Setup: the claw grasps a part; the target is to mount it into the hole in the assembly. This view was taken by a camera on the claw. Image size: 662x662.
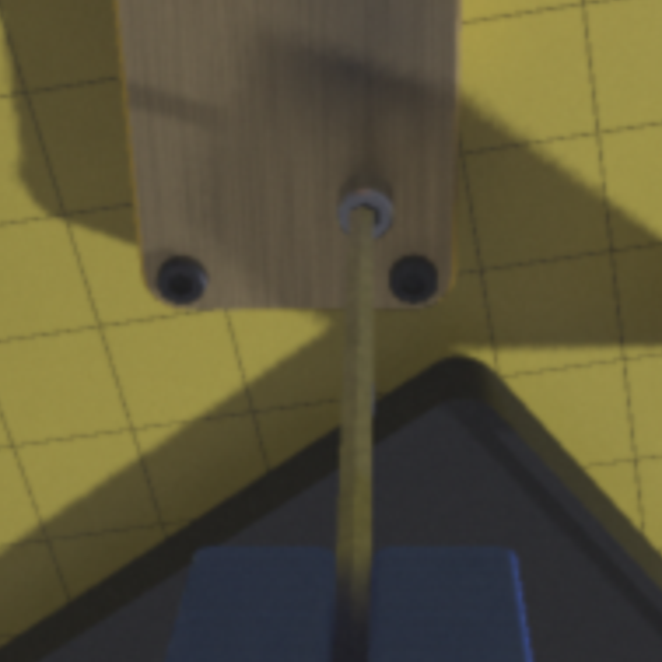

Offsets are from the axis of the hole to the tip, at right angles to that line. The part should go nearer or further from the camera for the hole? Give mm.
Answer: Further, 3.2 mm.
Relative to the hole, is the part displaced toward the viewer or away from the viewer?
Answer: Toward the viewer
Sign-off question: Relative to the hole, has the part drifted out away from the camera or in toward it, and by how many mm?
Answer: In toward the camera, 3.2 mm
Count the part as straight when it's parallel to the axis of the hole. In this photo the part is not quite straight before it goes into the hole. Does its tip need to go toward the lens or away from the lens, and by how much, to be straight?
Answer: Away from the lens, 12.2°
